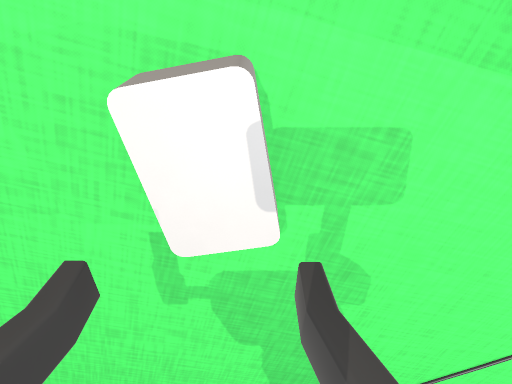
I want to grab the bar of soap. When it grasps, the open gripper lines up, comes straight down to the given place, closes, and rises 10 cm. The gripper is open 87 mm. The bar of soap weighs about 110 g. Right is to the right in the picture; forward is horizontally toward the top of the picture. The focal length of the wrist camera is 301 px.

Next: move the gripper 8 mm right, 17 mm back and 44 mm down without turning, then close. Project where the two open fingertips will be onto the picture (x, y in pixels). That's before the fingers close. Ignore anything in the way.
(149, 239) and (298, 240)

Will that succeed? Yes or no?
No

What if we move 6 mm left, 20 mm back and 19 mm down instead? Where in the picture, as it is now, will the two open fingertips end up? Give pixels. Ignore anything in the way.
(110, 277) and (277, 278)

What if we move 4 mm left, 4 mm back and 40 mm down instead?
(121, 227) and (280, 228)
